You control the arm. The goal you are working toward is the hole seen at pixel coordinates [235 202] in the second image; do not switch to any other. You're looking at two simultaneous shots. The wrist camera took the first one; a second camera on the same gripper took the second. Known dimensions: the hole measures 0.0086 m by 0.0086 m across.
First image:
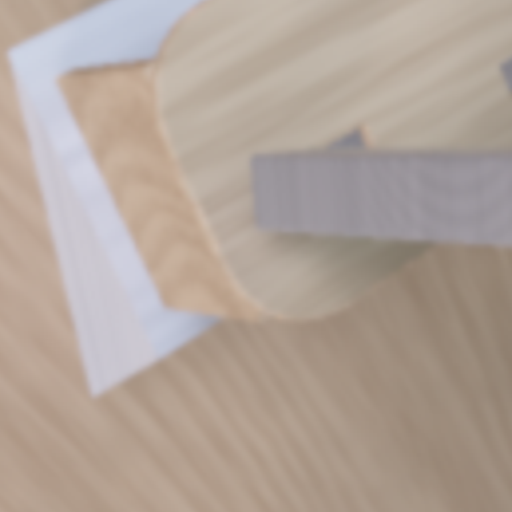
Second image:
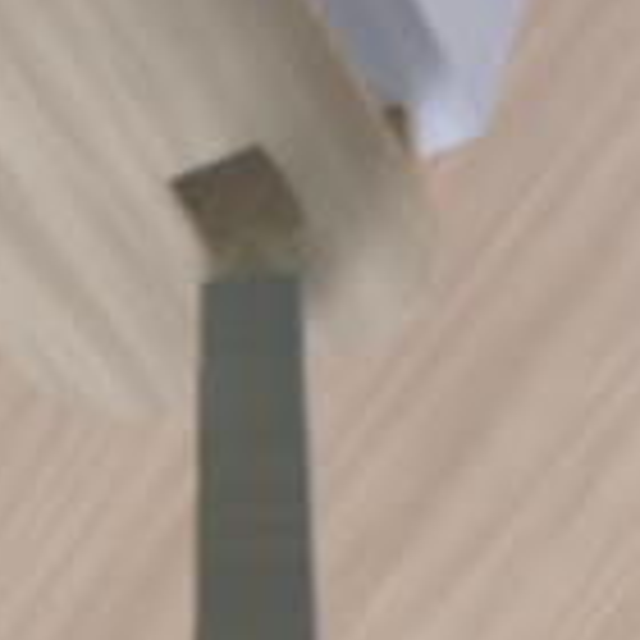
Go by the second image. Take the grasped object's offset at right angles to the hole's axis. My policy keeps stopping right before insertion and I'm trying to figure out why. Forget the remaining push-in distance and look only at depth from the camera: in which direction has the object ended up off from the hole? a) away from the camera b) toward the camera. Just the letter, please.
a

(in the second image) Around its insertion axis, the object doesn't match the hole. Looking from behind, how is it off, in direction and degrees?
Clockwise by 22°

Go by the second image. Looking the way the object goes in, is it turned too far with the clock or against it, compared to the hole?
With it

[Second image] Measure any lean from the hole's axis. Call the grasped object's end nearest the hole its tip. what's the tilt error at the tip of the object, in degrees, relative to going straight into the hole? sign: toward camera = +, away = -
-2°

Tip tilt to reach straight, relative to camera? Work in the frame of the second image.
2° toward the camera.

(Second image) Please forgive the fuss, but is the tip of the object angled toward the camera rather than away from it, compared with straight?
No

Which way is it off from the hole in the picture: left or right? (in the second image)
Right
